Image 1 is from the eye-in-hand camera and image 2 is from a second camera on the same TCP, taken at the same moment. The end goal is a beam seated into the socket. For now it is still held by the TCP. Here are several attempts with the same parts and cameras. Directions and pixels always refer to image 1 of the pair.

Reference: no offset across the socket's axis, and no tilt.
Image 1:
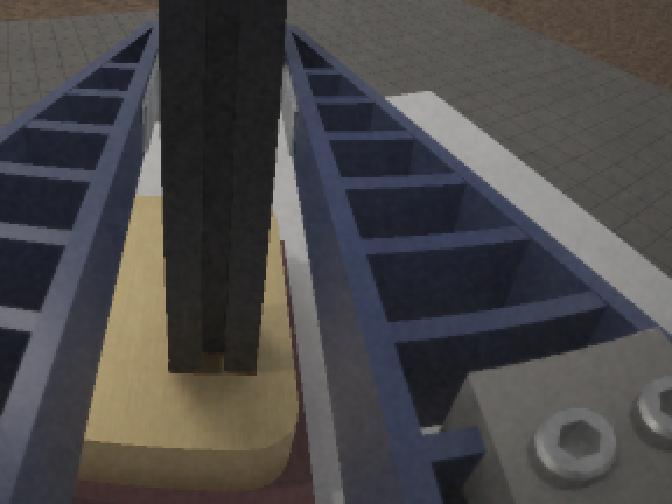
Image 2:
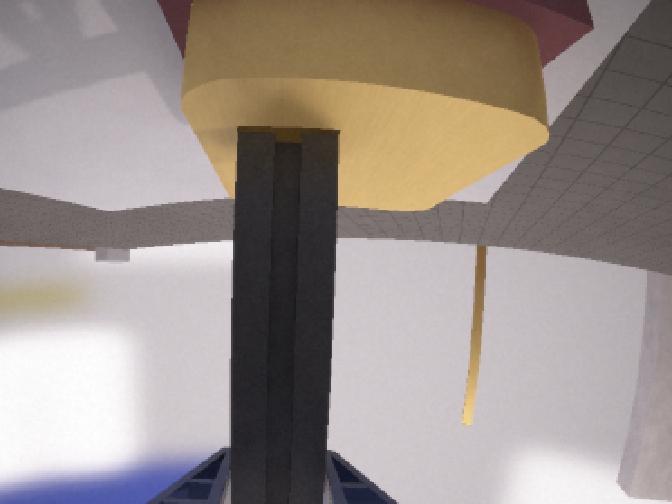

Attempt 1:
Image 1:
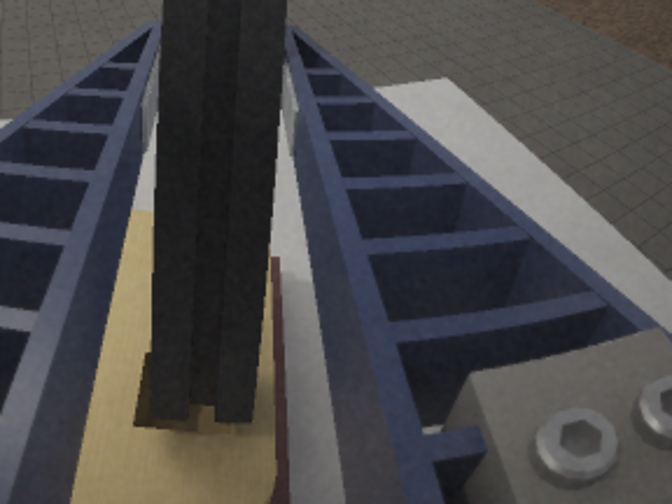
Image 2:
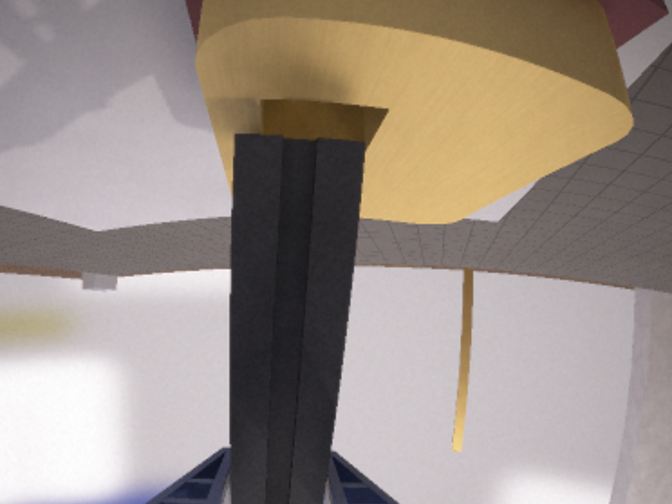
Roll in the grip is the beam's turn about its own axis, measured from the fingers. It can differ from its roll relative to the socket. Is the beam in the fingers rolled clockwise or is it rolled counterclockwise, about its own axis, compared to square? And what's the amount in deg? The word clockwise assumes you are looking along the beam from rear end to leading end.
counterclockwise, 0.3°
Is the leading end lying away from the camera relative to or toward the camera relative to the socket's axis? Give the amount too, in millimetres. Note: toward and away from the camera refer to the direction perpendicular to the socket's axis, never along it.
toward, 2.5 mm
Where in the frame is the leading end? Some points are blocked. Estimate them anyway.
(202, 392)

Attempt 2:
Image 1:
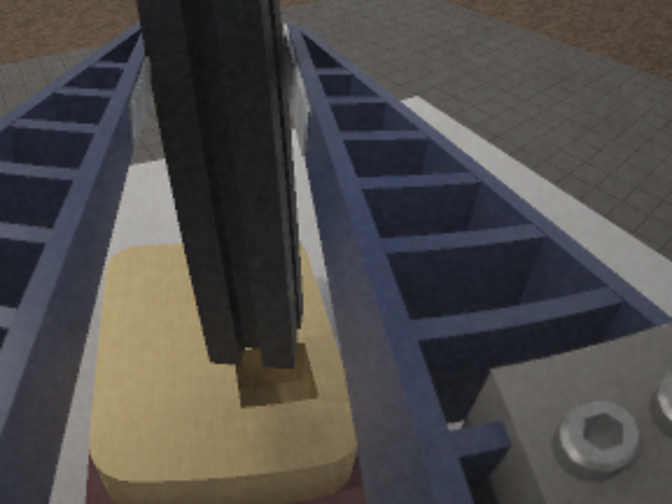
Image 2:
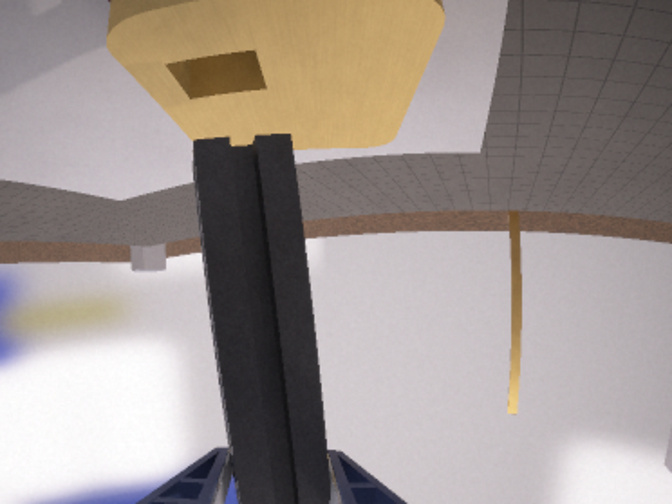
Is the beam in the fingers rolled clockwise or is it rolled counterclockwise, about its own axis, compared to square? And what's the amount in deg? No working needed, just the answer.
clockwise, 11.4°
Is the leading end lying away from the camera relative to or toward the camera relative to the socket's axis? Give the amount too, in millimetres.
toward, 4.2 mm
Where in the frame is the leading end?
(258, 335)

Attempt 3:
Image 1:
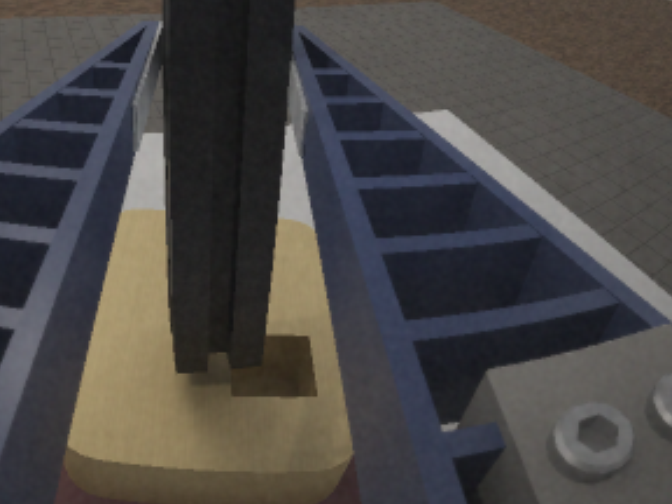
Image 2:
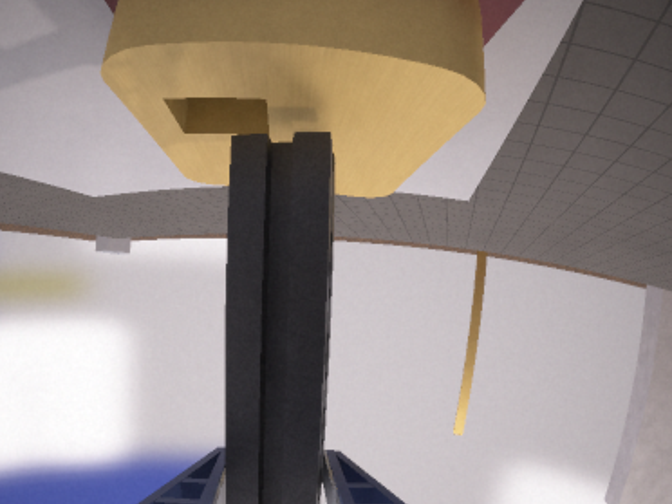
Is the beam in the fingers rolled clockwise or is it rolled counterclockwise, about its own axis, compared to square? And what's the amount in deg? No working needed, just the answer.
counterclockwise, 9.1°
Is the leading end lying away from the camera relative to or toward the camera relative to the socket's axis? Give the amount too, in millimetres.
away, 0.7 mm
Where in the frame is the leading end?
(213, 339)

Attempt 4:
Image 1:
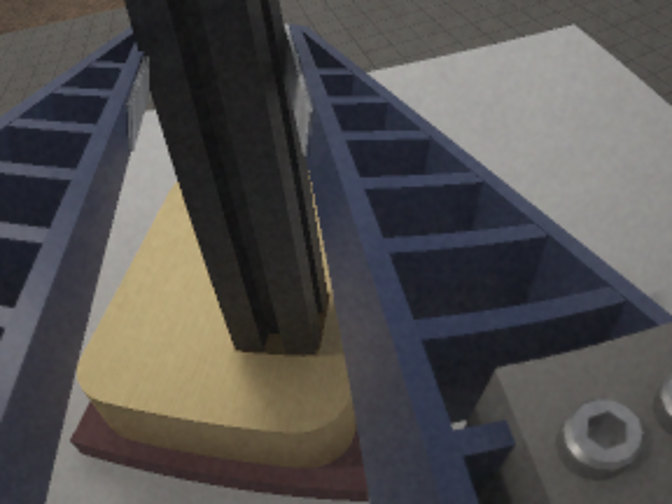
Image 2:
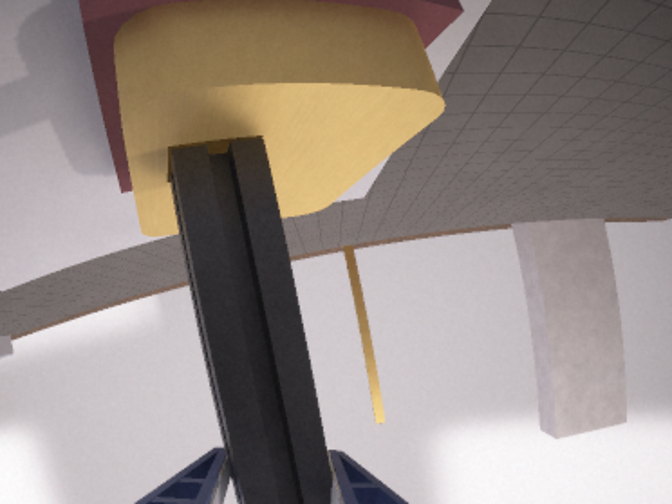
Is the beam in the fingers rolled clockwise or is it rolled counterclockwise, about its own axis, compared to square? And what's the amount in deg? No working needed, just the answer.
clockwise, 14.9°
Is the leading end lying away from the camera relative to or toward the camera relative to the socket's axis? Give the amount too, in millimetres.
0.0 mm
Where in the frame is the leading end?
(282, 320)

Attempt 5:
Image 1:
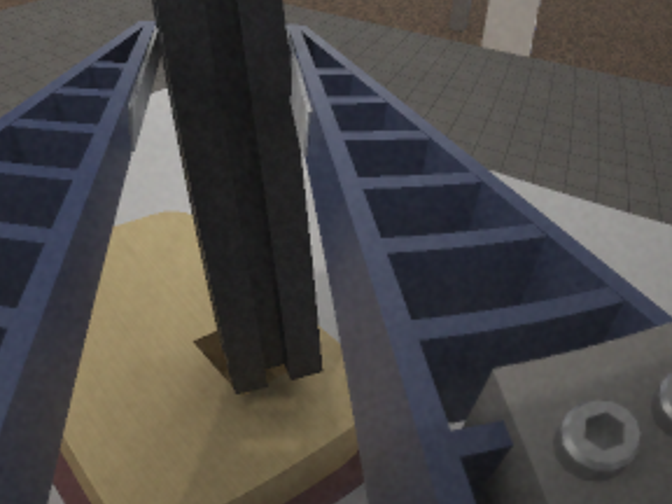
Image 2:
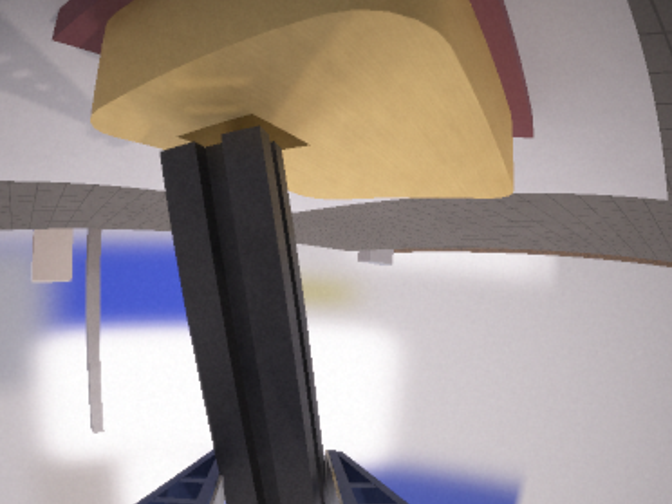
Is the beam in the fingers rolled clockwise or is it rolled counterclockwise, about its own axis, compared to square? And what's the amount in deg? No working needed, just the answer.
counterclockwise, 11.1°
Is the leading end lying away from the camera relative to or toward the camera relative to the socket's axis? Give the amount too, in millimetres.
toward, 3.8 mm
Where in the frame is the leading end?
(268, 355)
